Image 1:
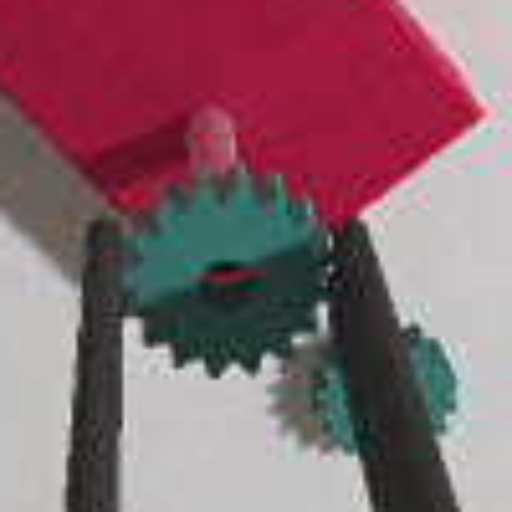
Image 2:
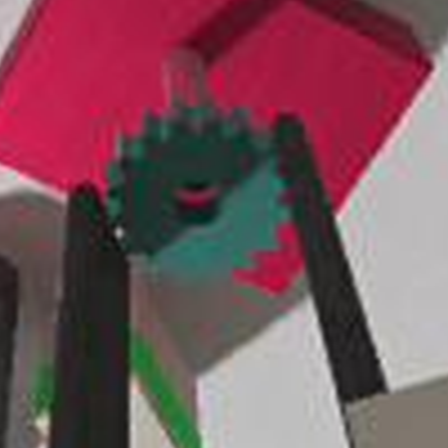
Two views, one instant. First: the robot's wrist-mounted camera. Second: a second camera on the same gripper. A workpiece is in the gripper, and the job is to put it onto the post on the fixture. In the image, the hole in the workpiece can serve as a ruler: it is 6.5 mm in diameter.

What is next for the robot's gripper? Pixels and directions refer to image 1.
It's lined up and straight, so guide it straight on.

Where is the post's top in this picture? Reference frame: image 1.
(223, 252)

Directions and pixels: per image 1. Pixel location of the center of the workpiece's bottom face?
(223, 256)

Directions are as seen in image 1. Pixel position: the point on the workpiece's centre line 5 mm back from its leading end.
(225, 275)

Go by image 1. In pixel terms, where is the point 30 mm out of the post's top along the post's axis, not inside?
(238, 383)

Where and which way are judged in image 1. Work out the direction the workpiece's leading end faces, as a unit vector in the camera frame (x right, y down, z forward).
[0.04, -0.42, 0.91]

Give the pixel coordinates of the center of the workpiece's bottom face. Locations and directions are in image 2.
(195, 177)

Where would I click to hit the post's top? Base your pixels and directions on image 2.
(194, 174)

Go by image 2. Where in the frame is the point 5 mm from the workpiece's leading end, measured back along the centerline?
(197, 194)

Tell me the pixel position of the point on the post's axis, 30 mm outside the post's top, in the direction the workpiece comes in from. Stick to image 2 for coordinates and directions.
(207, 288)

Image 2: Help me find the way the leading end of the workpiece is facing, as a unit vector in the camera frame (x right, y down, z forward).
[0.03, -0.42, 0.91]

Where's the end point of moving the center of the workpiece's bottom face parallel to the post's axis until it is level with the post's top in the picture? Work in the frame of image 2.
(194, 174)

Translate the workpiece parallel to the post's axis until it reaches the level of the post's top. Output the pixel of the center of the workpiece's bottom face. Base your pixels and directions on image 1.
(223, 252)

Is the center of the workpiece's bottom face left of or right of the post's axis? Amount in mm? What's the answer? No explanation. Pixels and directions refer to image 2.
0.0 mm

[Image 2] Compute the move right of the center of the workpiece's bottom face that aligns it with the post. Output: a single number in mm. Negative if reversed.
0.0

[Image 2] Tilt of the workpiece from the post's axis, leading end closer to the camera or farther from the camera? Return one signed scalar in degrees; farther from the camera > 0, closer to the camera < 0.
0.0
